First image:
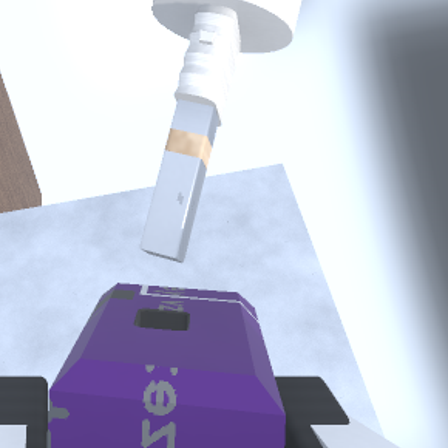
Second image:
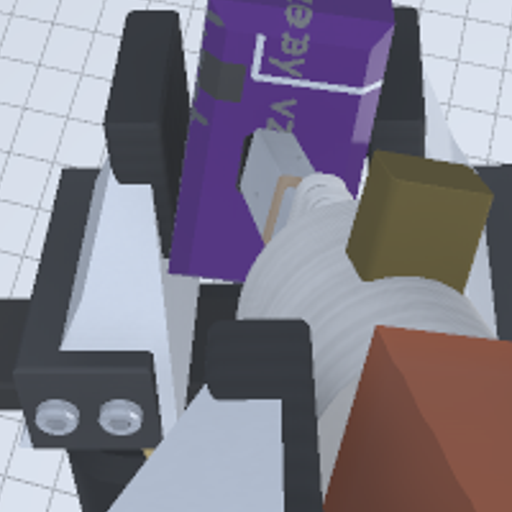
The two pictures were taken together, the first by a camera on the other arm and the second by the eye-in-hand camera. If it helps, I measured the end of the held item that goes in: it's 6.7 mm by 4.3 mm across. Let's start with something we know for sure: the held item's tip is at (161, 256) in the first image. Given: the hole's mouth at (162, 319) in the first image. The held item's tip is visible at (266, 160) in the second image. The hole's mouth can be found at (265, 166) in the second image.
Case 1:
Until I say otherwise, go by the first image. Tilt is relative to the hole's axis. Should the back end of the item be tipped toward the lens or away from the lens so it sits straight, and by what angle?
Toward the lens, 13°
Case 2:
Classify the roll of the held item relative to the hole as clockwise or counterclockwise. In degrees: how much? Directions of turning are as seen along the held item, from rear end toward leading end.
clockwise, 8°
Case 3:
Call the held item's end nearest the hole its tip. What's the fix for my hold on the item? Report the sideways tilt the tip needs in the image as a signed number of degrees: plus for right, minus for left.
12°
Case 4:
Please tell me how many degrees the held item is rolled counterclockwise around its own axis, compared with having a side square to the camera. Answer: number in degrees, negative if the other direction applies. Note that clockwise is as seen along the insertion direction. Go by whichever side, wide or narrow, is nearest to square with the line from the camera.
-9
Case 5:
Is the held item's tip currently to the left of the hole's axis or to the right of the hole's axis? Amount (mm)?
0 mm
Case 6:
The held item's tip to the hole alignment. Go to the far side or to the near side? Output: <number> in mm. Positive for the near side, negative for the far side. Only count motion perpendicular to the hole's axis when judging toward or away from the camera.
5
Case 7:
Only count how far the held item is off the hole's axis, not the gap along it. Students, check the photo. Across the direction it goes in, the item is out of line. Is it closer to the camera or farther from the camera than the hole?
Farther
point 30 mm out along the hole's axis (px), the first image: (172, 33)
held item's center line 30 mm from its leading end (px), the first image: (224, 8)
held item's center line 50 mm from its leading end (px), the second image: (431, 487)
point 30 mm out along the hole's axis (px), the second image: (257, 382)
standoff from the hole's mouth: 6 mm
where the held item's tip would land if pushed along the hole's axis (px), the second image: (268, 127)
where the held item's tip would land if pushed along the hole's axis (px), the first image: (159, 307)
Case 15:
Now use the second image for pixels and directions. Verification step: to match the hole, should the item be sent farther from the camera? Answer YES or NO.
YES
